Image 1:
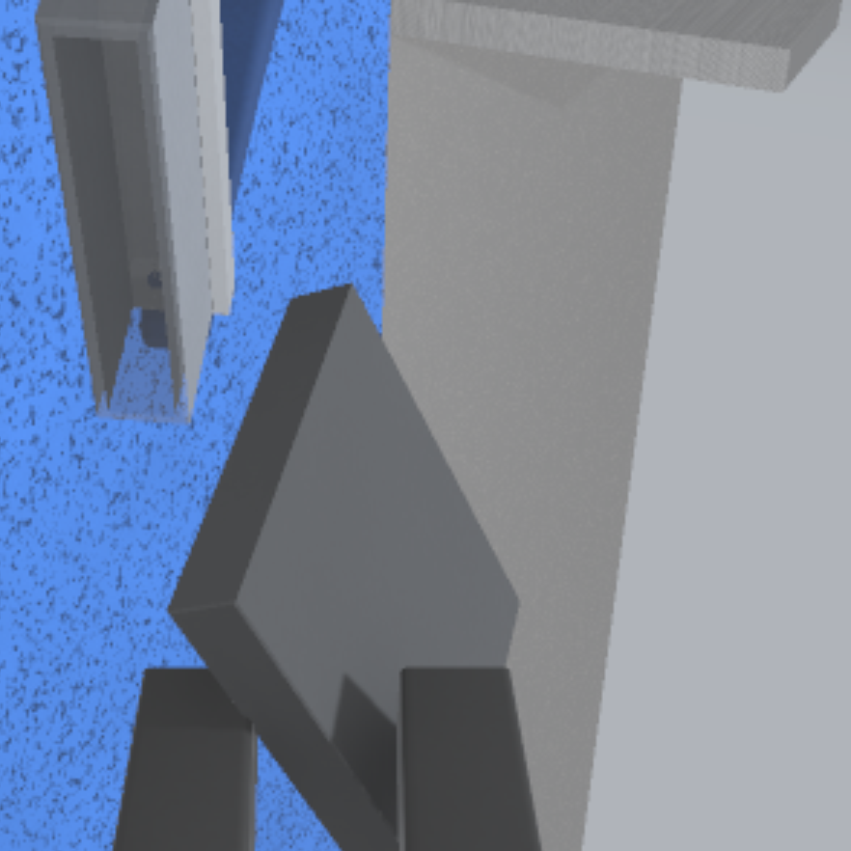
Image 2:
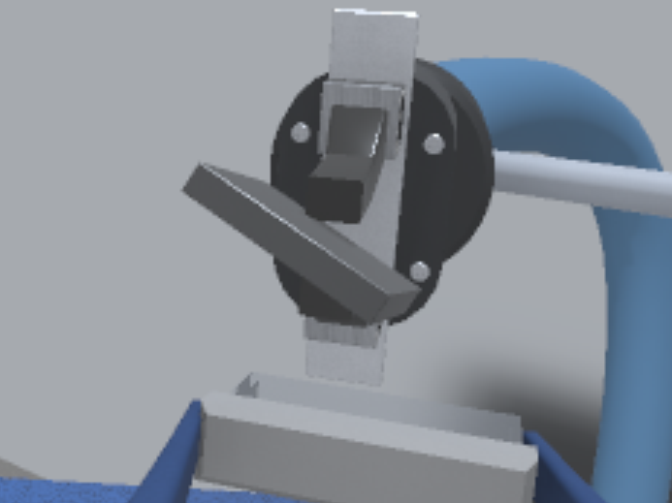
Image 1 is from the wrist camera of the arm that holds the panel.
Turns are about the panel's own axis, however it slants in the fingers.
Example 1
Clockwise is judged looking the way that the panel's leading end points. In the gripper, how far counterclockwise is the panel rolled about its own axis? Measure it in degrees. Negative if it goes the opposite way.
26
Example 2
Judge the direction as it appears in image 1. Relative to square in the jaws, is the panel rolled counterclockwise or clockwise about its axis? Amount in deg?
26° counterclockwise
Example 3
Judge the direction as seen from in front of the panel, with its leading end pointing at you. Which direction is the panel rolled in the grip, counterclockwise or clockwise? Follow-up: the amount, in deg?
26° clockwise
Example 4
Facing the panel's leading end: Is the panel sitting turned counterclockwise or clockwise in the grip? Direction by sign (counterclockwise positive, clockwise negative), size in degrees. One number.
-26
